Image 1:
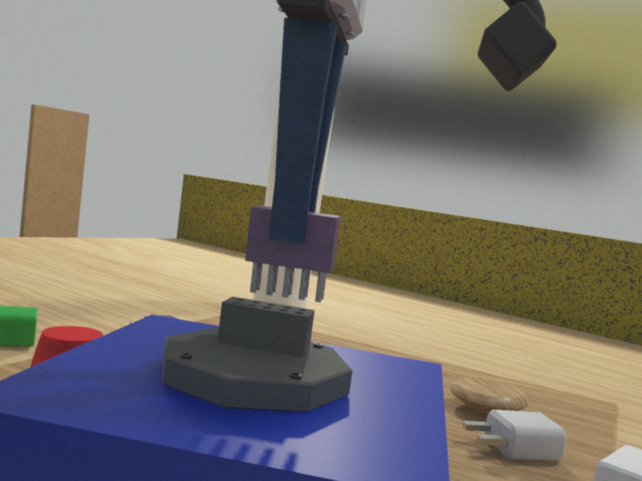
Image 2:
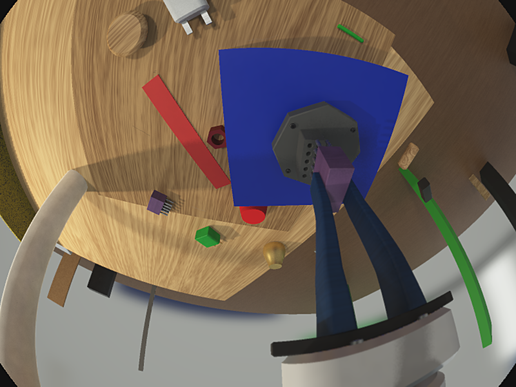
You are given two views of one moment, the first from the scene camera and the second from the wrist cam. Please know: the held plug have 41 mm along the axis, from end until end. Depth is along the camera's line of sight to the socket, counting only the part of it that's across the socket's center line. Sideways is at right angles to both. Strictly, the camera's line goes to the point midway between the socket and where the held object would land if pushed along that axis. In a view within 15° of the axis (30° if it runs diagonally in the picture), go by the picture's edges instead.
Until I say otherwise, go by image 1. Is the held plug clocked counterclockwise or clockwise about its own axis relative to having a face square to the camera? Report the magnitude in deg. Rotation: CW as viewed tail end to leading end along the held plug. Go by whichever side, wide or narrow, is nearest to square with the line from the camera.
Clockwise, 10 deg
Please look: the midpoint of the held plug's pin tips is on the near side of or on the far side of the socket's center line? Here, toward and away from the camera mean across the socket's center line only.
Near side
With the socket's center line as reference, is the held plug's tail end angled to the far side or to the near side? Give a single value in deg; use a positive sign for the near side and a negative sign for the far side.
1
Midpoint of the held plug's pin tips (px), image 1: (286, 295)
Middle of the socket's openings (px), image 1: (269, 306)
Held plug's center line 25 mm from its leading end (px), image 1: (292, 244)
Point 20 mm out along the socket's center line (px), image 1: (274, 266)
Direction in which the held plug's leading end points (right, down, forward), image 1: [-0.12, 0.99, 0.11]
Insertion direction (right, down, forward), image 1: [-0.13, 0.99, 0.10]
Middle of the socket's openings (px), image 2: (311, 161)
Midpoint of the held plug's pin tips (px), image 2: (318, 158)
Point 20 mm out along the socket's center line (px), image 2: (317, 176)
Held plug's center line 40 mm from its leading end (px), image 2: (334, 192)
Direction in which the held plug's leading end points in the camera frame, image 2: [-0.03, -0.70, 0.72]
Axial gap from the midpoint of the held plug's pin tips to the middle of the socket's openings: 7.1 mm
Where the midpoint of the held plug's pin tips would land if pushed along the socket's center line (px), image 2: (316, 153)
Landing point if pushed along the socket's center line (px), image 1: (284, 310)
